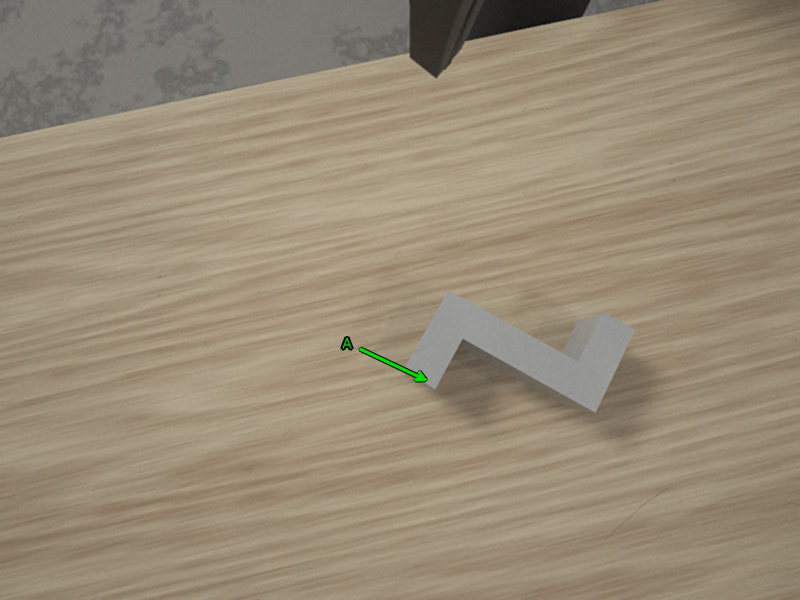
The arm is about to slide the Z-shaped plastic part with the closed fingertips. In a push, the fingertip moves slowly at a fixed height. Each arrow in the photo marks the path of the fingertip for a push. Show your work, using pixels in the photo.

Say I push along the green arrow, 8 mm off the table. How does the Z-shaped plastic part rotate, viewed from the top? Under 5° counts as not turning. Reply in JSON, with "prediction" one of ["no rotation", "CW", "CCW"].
Center of mass: (512, 352)
Path: (360, 349) to (425, 379)
Looking along the push, its line passes 29 mm right of the center of mass.
Pushing on the right turns it counterclockwise.
Answer: {"prediction": "CCW"}
